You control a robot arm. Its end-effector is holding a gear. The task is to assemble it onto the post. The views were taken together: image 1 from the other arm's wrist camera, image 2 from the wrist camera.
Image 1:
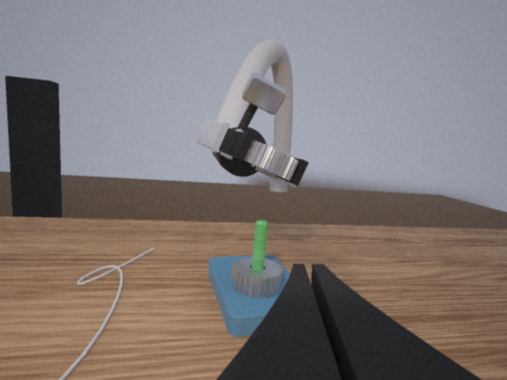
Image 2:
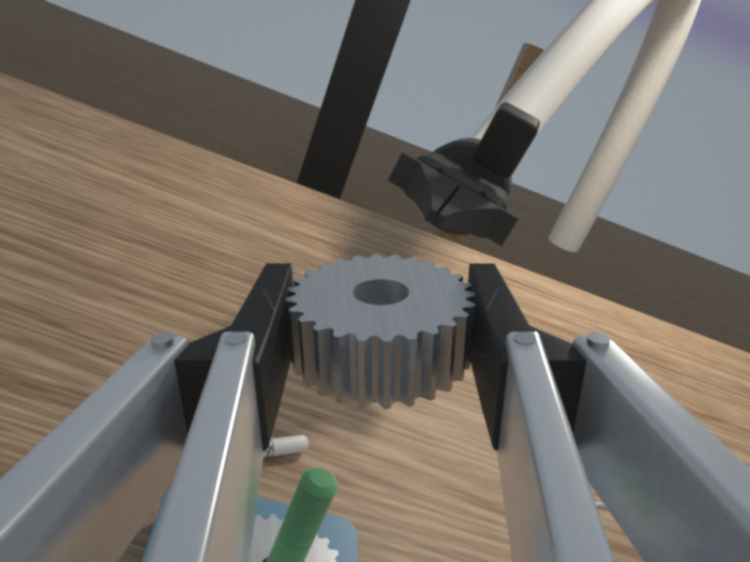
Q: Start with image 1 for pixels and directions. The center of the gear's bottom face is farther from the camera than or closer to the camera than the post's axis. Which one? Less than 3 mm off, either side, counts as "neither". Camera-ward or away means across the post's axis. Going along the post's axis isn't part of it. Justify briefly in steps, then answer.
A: Image 1: bottom at (265, 169), post at (262, 221)
Image 2: bottom at (380, 352), post at (321, 477)
Let g be the gap along the axis, d the offset away from image 1's camera, and s the offset to the right in image 1
s ≈ -1.2 mm
In image 1 it looks 46.5 mm out along the axis: 0.96 g + 0.27 d = 46.5
In image 2 it looks 35.9 mm out along the axis: 0.73 g - 0.68 d + 0.06 s = 35.9
Solving: g = 48.6 mm, d = -0.7 mm
Final answer: neither

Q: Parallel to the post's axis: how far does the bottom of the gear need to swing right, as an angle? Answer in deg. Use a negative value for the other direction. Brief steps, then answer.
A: Bottom at (265, 169)
10 mm back along its center line: (270, 159)
If it were straight, that would be at (266, 158)
The difference has a component of 3.7 px right
At about 1.11 px/mm, that's 3.7 / 1.11 = 3.3 mm
Its tail end leans asin(3.3 / 10) = 19° that way, so its bottom points left
Final answer: 19

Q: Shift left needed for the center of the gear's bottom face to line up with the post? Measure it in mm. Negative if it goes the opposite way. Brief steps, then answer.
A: Bottom at (265, 169), post at (262, 221)
Gap along the axis ≈ 48.5 mm
Pushed straight on, it lands at (260, 221)
Its miss has a component of 1.3 px left
Scale that way ≈ 1.07 px/mm
Offset = 1.3 / 1.07 = 1.2 mm
Final answer: -1.2

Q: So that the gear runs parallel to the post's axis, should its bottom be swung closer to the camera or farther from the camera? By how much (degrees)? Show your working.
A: If it were straight, the gear would be seen about 84° from end-on
It's seen about 91° from end-on
Its tail end leans 91 - 84 = 7° farther from the camera, so its bottom points closer to the camera
Final answer: Farther, 7°
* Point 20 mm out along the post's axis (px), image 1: (263, 200)
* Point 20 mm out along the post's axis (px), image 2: (342, 428)
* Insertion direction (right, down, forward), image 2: [-0.35, 0.84, 0.40]
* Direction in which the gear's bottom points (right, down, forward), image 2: [0.00, 0.90, 0.45]
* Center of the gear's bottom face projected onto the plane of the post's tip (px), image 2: (325, 478)
